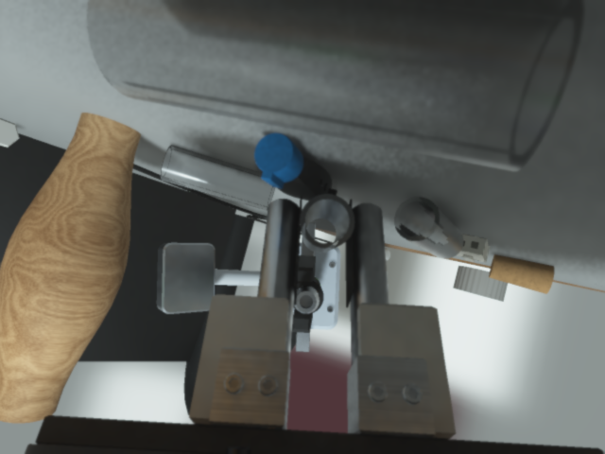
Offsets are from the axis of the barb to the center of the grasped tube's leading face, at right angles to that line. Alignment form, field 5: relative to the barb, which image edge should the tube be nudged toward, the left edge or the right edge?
Left edge
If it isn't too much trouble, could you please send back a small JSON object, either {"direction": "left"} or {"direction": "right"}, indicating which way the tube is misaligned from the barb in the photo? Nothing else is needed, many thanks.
{"direction": "right"}
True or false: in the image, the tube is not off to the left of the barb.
True
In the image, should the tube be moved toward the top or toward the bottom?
Bottom
